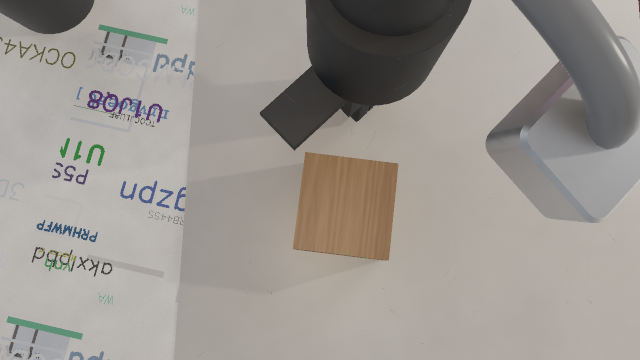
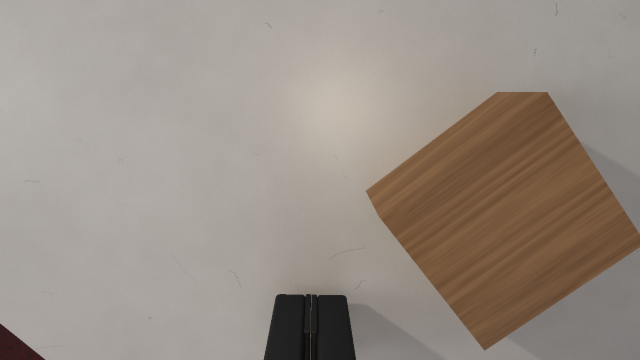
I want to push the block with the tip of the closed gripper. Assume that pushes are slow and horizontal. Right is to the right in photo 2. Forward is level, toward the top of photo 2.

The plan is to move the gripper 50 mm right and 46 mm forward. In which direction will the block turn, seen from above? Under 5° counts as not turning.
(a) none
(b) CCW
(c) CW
c

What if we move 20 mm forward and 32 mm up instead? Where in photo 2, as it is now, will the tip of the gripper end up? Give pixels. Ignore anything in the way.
[309, 321]

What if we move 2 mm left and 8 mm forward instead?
[304, 302]
